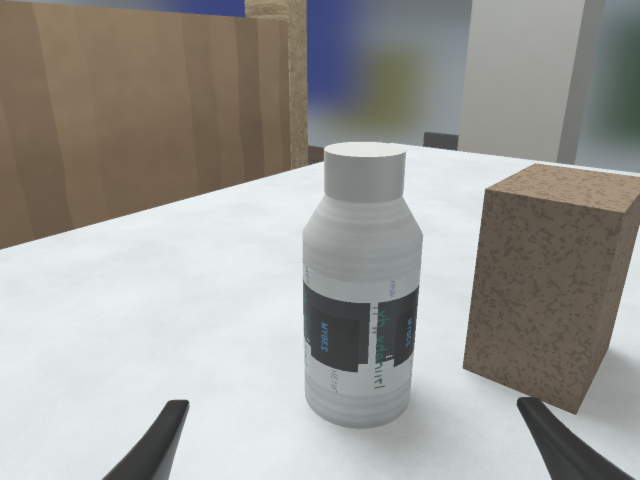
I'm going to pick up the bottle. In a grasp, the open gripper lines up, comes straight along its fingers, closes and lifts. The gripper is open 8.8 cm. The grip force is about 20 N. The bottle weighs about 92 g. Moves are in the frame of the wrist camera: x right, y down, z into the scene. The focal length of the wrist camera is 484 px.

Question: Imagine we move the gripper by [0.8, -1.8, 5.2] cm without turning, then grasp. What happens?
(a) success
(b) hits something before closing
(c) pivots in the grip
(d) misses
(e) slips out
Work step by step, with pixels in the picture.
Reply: Open fingertips: [248, 310] and [482, 308]
Their height above the table: 4.2 cm
Way in: clear.
The fingers overlap it by 1.6 cm from their tips.
Width at the pads: 4.1 cm
Once gripped, the pads press on it about 15° from head-on.
Weight: about 92 g
Center of mass: [360, 296]
The pads can hold that.
Answer: a

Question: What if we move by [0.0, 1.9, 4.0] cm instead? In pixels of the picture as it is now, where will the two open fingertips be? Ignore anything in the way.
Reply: [220, 420] and [470, 418]
